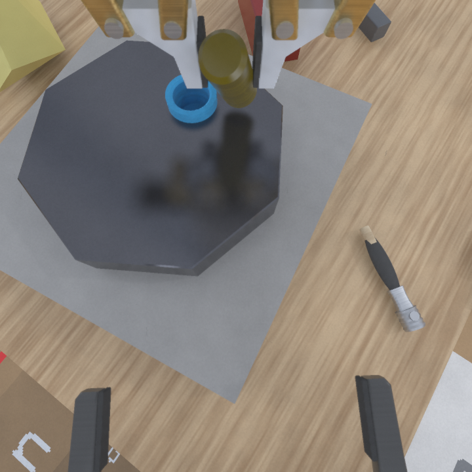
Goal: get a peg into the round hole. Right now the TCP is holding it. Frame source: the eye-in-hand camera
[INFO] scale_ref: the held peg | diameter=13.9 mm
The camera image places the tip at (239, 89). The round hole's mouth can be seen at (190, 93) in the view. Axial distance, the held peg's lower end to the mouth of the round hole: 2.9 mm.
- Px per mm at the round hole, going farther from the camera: 2.0

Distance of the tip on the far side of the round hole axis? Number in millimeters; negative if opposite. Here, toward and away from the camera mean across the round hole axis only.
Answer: -2.7

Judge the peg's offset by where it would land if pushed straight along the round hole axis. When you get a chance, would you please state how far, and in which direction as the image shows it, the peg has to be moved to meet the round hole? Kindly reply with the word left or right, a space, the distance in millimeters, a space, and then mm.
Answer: left 19.4 mm

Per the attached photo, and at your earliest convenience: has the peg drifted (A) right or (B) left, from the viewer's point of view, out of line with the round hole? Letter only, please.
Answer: A
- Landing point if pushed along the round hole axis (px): (239, 95)

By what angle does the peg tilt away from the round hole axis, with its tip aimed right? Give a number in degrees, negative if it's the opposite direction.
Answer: 11

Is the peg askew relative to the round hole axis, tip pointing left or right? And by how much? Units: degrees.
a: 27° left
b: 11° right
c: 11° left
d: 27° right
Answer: b
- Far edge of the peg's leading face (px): (237, 75)
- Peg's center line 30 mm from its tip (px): (226, 64)
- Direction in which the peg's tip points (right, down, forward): [0.14, -0.22, 0.96]

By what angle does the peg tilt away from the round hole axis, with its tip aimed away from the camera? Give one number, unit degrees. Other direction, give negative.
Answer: 28

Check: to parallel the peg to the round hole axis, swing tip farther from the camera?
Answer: No
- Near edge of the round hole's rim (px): (191, 109)
